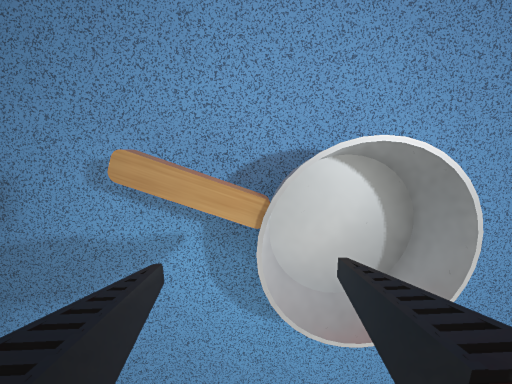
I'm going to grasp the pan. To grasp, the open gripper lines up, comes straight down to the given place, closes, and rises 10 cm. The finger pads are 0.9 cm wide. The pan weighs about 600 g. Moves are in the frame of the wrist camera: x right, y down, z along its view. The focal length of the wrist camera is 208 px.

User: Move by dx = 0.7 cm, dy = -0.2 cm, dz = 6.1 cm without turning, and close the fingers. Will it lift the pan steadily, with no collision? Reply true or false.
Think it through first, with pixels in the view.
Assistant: Open fingertips: (211, 236) and (314, 233)
Their height above the table: 4.1 cm
Way in: clear.
The fingers overlap it by 0.9 cm from their tips.
Width at the pads: 0.6 cm
Once gripped, the pads press on it about 15° from head-on.
Weight: about 600 g
Center of mass: (341, 231), 7.1 cm horizontally from the middle of where it's gripped
That's more twist than the pads can resist.
Answer: false

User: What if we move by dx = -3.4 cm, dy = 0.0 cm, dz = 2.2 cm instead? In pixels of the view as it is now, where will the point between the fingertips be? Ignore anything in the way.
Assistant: (188, 254)

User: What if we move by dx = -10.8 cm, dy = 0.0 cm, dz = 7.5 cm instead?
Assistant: (115, 234)

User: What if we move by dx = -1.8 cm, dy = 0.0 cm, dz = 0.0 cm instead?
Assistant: (209, 270)

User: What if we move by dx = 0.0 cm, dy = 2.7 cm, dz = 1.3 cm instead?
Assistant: (252, 314)

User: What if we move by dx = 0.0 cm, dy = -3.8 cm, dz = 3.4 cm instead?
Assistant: (252, 184)

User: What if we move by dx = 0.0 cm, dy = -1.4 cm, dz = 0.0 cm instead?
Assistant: (251, 236)

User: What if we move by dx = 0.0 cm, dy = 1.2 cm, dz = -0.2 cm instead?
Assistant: (251, 301)

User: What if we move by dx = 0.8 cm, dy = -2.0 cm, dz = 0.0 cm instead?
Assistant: (271, 223)
